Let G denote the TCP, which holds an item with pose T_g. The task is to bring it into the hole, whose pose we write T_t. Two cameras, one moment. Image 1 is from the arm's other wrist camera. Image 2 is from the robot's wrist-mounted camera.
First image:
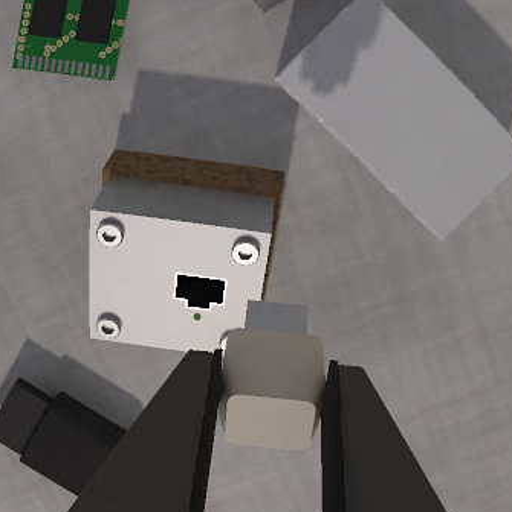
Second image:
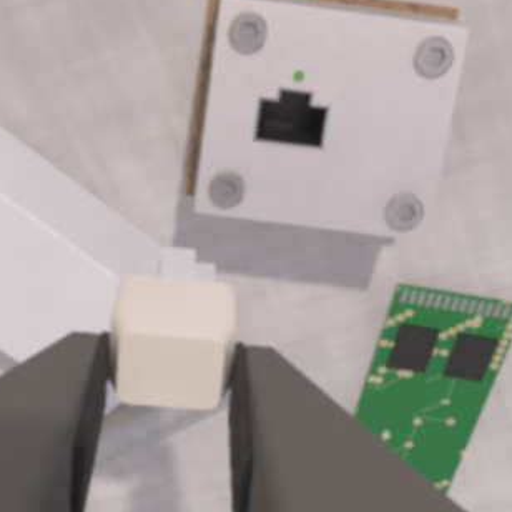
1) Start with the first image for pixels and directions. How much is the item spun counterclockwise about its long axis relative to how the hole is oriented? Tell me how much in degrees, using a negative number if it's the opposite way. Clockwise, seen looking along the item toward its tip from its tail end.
3

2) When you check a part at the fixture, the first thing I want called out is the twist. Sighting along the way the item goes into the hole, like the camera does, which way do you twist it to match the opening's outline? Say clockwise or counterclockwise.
clockwise

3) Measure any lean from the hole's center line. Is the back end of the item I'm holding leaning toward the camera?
Yes.

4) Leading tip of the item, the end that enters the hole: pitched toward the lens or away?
Away

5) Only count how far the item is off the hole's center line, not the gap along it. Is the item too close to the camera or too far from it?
Too close

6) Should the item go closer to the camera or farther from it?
Farther
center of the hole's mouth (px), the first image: (200,289)
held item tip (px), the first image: (275,316)
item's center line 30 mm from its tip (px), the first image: (270,411)
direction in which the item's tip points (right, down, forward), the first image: [0.02, -0.54, 0.84]
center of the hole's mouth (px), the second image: (291,123)
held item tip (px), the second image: (176,279)
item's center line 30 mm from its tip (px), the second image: (170,362)
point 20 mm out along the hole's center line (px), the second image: (299,144)
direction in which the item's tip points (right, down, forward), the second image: [0.00, -0.41, 0.91]
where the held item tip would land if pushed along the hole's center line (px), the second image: (181,220)
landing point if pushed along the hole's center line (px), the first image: (281,228)

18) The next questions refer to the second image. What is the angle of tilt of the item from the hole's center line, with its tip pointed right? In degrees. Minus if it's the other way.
0
